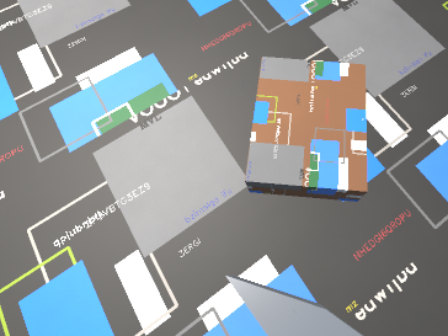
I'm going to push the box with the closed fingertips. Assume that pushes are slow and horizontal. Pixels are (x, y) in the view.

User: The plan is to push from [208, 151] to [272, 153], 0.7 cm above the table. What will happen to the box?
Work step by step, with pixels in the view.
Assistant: In the view, it goes mostly right.
The center of mass is at [308, 127]. Projected to the push's height, it's at [307, 131].
The push's line passes below the center of mass.
Pushing right, below the center of mass, turns it counterclockwise.
Answer: It slides, and turns counterclockwise by about 10° (seen from above).
